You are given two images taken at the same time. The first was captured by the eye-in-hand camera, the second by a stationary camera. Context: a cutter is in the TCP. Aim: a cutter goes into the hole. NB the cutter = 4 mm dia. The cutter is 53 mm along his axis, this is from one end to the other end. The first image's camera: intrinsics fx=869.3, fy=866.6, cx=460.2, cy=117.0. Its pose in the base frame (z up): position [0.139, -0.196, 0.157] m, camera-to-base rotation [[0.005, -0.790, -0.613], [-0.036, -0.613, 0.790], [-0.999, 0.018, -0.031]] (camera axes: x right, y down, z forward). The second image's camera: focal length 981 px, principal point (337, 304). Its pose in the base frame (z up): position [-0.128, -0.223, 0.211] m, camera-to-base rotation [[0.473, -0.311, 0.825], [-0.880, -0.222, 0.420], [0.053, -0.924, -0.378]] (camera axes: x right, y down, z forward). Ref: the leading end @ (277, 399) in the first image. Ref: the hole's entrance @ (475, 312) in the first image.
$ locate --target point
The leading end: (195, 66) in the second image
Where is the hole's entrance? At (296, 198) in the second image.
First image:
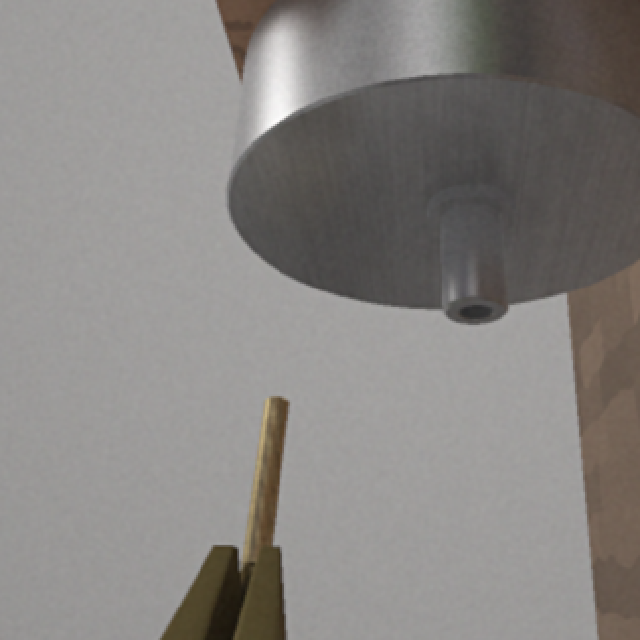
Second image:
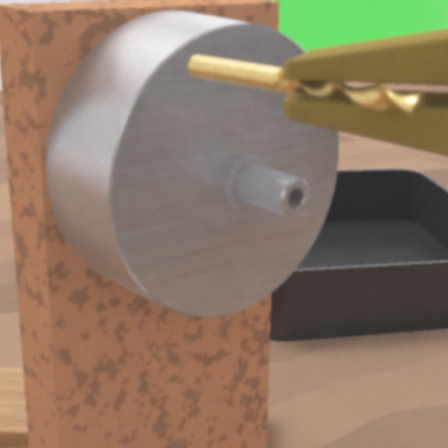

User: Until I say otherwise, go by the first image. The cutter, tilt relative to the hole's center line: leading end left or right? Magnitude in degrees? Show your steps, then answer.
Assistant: Leading end at (277, 399)
20 mm back along its center line: (259, 539)
If it were straight, that would be at (264, 539)
The difference has a component of 5.7 px left
At about 7.16 px/mm, that's 5.7 / 7.16 = 0.8 mm
Its tail end leans asin(0.8 / 20) = 2° that way, so its leading end points right
=> right, 2°
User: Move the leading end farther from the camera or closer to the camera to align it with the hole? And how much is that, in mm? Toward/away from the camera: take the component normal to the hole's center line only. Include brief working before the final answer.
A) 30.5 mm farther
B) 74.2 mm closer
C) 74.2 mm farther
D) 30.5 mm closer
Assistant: The first image: leading end at (277, 399), hole at (475, 312)
The second image: leading end at (195, 66), hole at (296, 198)
Let g be the gap along the axis, d the offset away from the first image's camera, and s the offset to the right in the first image
s ≈ -27.8 mm
In the first image it looks 11.8 mm out along the axis: 0.92 g + 0.39 d + 0.05 s = 11.8
In the second image it looks -25.0 mm out along the axis: 0.72 g - 0.66 d + 0.21 s = -25.0
Solving: g = 1.4 mm, d = 30.5 mm
=> D
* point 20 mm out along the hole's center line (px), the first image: (483, 471)
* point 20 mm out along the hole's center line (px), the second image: (364, 221)
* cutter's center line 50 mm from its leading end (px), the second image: (405, 101)
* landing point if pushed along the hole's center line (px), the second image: (191, 65)
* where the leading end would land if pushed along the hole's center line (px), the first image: (278, 390)
